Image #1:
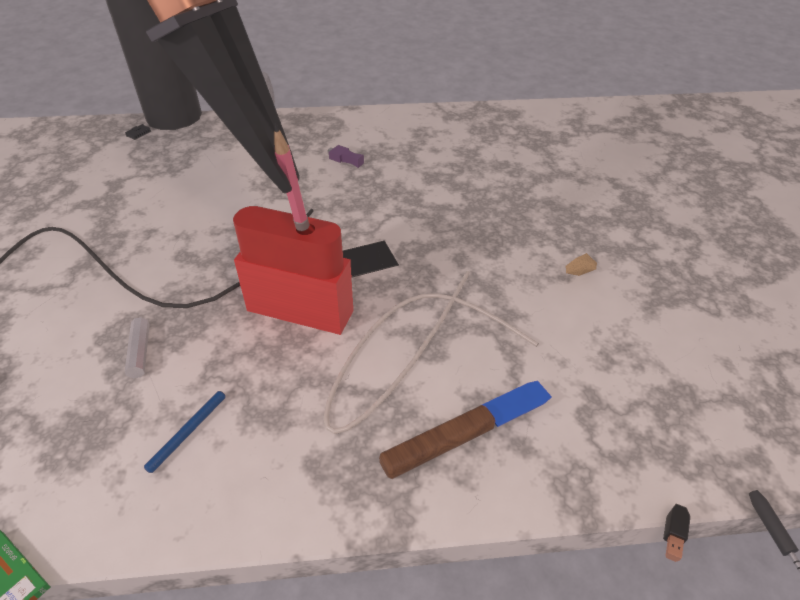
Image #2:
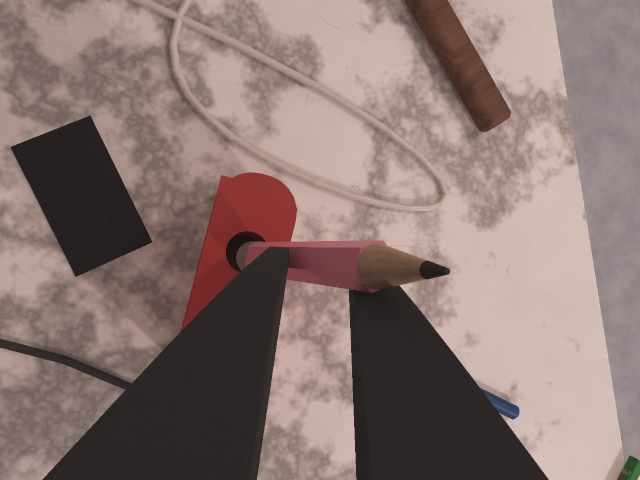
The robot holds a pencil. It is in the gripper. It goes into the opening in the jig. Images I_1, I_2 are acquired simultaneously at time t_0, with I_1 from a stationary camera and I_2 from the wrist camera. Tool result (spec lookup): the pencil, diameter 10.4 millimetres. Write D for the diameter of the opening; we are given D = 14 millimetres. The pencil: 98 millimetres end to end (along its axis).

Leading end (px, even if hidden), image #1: x=302, y=225
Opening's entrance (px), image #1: x=305, y=229
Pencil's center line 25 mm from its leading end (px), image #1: x=296, y=203
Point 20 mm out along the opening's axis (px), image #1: x=302, y=207
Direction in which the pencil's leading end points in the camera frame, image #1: [0.02, 0.51, 0.86]
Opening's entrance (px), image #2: x=247, y=252
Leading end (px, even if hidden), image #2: x=250, y=257
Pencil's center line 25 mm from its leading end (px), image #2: x=278, y=259
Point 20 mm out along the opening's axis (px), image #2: x=251, y=252
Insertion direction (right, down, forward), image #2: [-0.20, 0.02, 0.98]
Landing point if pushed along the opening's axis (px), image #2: x=249, y=257
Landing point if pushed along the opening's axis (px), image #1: x=303, y=229
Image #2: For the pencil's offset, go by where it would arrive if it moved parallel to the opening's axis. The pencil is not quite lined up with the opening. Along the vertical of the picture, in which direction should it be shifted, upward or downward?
Upward
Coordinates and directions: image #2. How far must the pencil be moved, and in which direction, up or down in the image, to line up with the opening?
1.7 mm up
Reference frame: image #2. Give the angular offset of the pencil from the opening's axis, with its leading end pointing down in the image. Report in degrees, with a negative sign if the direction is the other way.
-1
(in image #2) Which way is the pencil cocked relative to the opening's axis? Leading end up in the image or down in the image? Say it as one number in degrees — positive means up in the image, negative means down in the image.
1
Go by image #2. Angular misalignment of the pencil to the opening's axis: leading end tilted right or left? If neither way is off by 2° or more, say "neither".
Left
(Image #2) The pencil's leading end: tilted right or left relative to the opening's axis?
Left
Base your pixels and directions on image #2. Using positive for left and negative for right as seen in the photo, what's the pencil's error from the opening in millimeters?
-0.8 mm
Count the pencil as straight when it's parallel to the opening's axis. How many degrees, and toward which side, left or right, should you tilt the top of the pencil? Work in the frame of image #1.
5 degrees, right
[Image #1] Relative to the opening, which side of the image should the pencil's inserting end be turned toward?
Left
